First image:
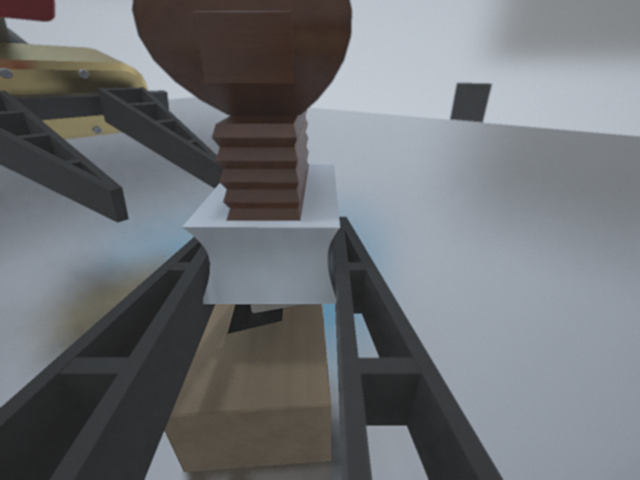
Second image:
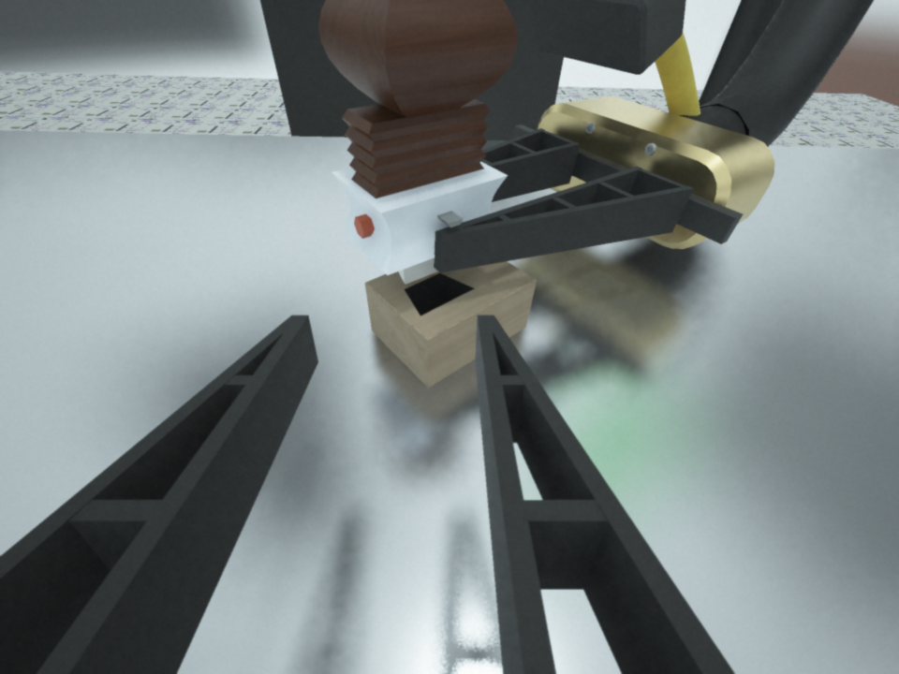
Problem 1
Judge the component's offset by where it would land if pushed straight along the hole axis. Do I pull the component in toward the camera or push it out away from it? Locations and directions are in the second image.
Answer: Pull it in toward the camera, 8 mm.

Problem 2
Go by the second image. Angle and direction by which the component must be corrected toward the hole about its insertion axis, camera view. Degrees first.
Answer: 3.8° counterclockwise

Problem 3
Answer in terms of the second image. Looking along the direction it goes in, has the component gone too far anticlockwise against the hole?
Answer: No

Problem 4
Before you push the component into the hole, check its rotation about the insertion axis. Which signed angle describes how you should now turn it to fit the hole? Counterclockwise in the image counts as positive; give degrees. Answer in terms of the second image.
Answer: +3.8°

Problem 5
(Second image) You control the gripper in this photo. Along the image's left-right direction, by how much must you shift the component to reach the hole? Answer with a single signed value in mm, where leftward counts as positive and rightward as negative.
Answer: -5 mm

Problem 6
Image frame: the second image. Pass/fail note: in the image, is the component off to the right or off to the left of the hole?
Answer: Off to the left
